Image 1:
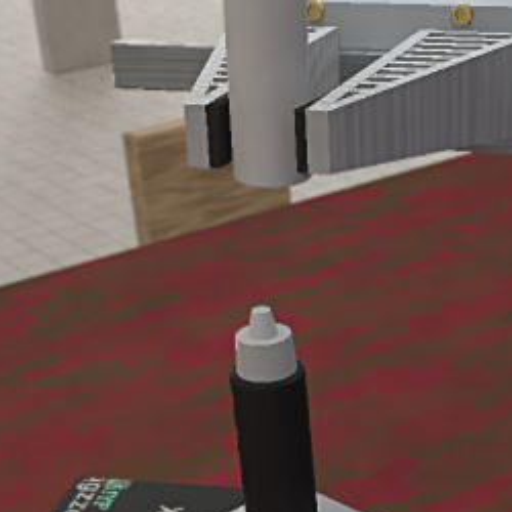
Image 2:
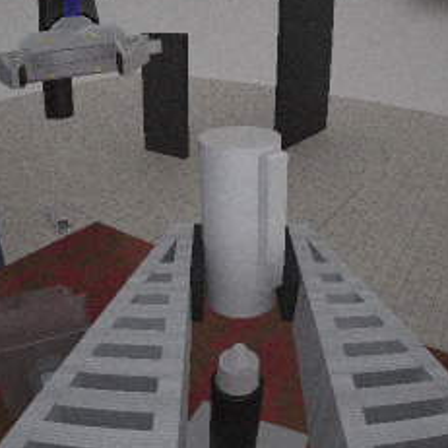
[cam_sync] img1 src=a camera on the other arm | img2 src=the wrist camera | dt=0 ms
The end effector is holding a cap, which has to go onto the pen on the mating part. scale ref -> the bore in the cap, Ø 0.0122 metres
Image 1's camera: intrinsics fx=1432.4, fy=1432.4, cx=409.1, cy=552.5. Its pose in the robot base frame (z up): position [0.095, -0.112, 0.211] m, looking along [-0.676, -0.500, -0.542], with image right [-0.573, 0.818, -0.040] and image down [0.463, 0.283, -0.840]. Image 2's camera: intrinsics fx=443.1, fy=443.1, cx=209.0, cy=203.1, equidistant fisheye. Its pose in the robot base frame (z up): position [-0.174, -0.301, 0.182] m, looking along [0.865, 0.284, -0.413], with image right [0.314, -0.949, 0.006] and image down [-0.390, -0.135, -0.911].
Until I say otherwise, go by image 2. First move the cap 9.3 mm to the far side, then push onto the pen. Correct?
No. Swing the cap's upper end 3° right, pivoting on its leading end. Then make that move, and push it straight on.

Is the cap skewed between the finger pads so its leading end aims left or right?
right

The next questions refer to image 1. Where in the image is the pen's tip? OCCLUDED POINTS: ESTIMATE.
(260, 310)

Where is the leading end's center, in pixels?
(273, 175)

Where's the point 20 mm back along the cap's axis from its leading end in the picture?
(268, 64)

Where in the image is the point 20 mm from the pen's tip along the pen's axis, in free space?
(250, 207)

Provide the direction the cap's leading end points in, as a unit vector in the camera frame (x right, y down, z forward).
[-0.01, 0.83, 0.55]

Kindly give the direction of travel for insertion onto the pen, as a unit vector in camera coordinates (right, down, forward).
[0.04, 0.84, 0.54]

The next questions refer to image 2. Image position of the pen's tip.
(239, 347)

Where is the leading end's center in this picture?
(241, 297)

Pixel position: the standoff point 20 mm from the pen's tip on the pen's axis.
(243, 283)

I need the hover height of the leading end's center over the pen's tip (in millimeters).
22.9 mm

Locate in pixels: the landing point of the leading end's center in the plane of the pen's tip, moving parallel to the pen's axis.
(236, 373)

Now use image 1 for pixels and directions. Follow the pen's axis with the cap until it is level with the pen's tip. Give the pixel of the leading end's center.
(284, 291)

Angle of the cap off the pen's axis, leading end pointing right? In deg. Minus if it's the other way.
-3

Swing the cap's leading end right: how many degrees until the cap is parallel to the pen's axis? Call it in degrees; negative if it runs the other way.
+3
